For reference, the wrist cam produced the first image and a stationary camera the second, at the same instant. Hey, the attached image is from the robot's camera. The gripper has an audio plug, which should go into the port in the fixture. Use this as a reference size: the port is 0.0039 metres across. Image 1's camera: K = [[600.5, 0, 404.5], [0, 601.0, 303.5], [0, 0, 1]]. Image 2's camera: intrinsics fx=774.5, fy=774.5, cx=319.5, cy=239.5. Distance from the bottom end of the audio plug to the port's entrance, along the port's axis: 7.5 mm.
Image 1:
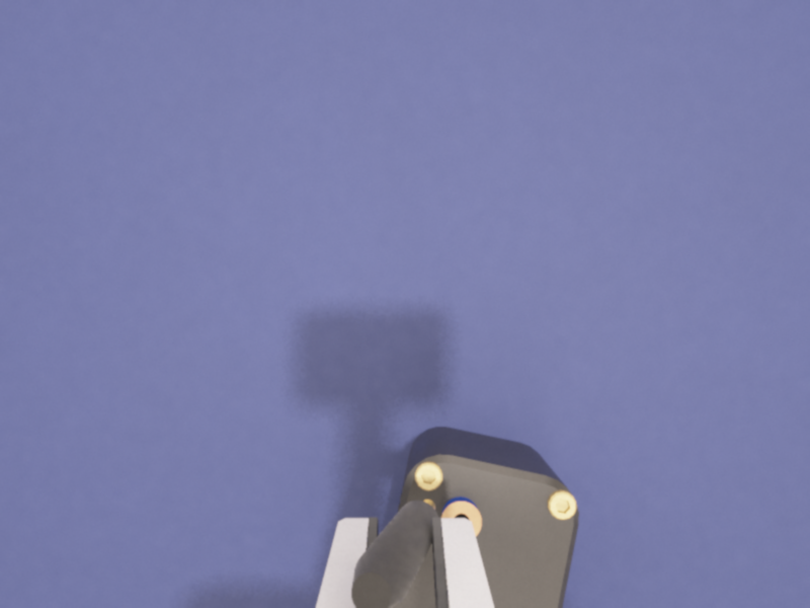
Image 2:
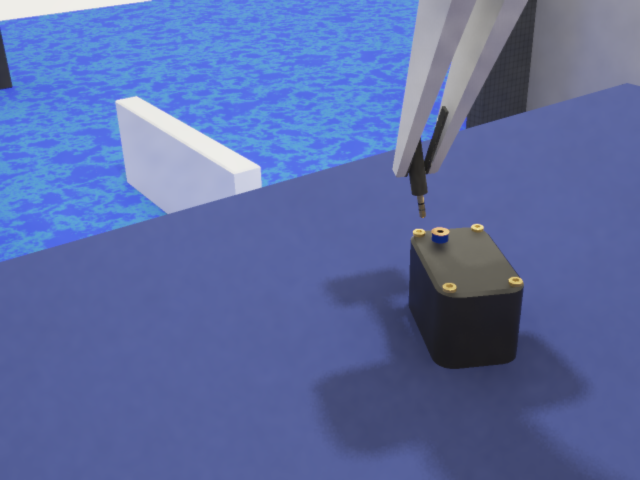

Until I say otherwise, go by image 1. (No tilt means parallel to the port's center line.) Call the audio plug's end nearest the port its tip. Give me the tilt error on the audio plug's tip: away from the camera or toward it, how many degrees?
Away from the camera, 5°
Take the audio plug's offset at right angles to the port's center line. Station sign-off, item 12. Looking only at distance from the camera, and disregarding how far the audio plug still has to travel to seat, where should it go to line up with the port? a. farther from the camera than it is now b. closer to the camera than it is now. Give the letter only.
a
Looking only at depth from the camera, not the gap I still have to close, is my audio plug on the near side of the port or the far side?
It's on the near side.
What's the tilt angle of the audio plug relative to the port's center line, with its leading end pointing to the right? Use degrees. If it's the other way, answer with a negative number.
7
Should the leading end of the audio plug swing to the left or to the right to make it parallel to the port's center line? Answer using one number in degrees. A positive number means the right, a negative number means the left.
-7
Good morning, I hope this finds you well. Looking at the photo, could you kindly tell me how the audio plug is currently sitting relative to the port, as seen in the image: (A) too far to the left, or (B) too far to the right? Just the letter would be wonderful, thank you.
A
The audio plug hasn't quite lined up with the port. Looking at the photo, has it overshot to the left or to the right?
It has overshot to the left.
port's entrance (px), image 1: (461, 521)
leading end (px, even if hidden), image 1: (428, 507)
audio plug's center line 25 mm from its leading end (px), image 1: (408, 536)
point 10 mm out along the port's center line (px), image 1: (463, 536)
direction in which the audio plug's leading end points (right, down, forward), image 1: [0.18, 0.12, 0.98]
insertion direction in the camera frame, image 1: [0.05, 0.03, 1.00]
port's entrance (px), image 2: (440, 231)
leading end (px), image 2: (423, 216)
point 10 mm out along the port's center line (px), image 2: (441, 214)
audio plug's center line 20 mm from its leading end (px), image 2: (418, 182)
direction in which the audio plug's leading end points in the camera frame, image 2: [0.18, 0.89, 0.42]
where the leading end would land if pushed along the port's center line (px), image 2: (422, 229)
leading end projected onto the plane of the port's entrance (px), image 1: (428, 497)
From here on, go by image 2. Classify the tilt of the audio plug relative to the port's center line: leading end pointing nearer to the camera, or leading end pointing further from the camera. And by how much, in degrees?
1 deg nearer
